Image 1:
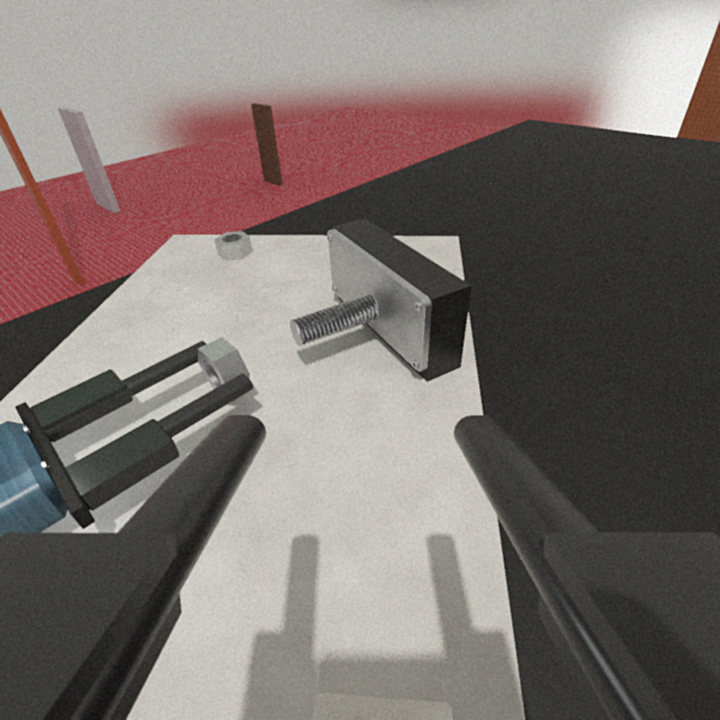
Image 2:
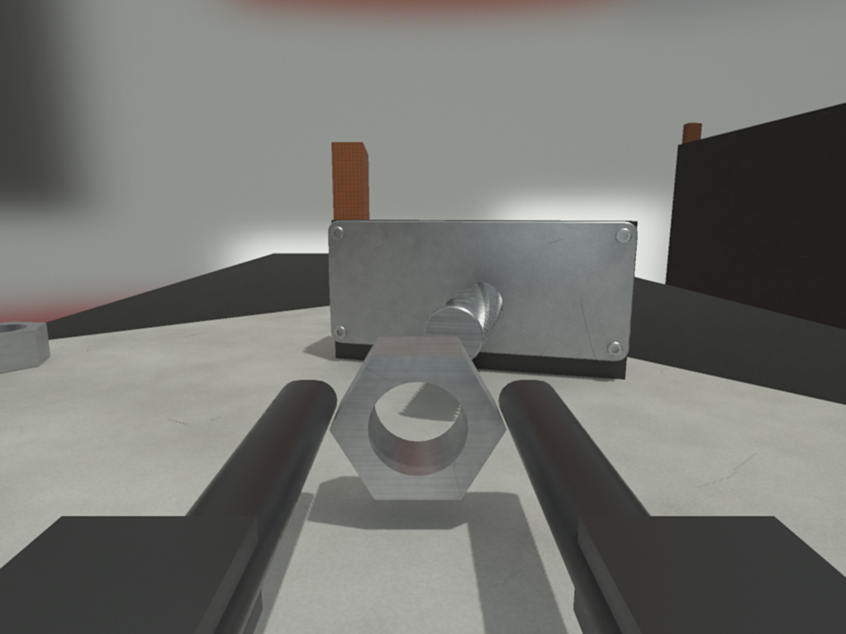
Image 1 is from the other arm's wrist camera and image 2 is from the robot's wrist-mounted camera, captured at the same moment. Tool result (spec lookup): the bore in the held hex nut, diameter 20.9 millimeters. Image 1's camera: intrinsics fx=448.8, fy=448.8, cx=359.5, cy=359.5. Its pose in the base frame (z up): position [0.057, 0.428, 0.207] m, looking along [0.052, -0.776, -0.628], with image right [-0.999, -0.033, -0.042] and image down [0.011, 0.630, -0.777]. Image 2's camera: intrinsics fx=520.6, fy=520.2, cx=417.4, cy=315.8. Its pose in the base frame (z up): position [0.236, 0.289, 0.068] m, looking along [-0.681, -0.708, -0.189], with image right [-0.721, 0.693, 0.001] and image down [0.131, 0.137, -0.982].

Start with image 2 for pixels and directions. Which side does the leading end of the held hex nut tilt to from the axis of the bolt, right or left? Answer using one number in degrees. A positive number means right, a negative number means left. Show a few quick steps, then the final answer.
Leading end at (417,400)
10 mm back along its center line: (417,416)
If it were straight, that would be at (406,416)
The difference has a component of 11.1 px right
At about 4.38 px/mm, that's 11.1 / 4.38 = 2.5 mm
Its rear end leans asin(2.5 / 10) = 14° that way, so its leading end points left
So: -14
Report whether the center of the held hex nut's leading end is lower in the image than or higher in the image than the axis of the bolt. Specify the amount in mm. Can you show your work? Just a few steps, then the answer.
Leading end at (417,400), bolt at (452,336)
Gap along the axis ≈ 43.6 mm
Pushed straight on, it lands at (452,354)
Its miss has a component of 18.8 px toward the bottom of the picture
Scale that way ≈ 3.05 px/mm
Offset = 18.8 / 3.05 = 6.2 mm
So: lower, 6.2 mm
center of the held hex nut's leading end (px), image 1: (235,362)
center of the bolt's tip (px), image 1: (295,333)
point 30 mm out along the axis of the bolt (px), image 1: (253,347)
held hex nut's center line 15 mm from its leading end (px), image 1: (214,373)
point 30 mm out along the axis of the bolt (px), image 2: (431,361)
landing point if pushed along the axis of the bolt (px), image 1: (296,340)
